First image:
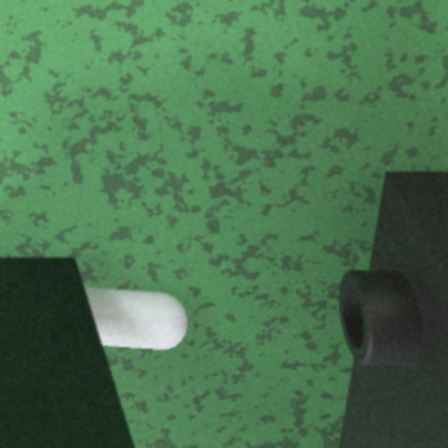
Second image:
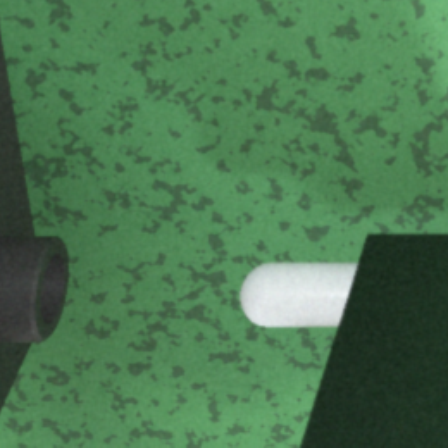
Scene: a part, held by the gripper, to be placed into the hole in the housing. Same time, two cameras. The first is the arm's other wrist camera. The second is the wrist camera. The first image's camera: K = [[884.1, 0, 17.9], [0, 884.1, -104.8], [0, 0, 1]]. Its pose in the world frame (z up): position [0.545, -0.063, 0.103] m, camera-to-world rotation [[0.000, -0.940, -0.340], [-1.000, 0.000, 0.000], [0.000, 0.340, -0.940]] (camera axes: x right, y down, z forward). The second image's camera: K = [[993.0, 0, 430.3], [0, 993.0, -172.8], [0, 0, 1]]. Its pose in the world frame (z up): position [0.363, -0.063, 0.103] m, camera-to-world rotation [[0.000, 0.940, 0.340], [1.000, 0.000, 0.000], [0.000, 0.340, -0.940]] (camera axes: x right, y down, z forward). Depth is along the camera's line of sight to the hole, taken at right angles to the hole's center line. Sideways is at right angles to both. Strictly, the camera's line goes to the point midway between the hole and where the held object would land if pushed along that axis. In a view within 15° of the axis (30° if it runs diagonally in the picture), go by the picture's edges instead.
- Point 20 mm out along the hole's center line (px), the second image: (224, 288)
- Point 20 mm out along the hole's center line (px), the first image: (201, 316)
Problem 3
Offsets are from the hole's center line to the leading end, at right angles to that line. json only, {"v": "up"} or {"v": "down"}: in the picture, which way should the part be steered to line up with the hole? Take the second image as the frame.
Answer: {"v": "up"}
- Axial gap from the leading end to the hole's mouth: 22.1 mm
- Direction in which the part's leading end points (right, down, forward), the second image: [-1.00, -0.02, -0.06]
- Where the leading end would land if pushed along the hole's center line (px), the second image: (50, 294)
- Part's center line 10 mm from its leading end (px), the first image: (109, 317)
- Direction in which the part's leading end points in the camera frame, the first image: [1.00, 0.05, -0.03]
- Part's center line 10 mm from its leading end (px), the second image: (327, 293)
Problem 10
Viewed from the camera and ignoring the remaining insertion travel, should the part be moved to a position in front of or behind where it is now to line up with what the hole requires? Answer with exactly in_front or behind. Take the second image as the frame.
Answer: behind
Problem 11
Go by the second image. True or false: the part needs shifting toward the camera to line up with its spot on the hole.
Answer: False
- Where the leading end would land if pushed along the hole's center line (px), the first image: (355, 322)
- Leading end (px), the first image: (186, 322)
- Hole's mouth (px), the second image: (52, 288)
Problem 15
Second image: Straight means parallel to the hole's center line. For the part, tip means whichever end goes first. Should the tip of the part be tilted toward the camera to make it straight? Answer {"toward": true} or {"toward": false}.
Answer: {"toward": false}
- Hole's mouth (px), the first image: (353, 316)
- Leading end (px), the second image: (241, 294)
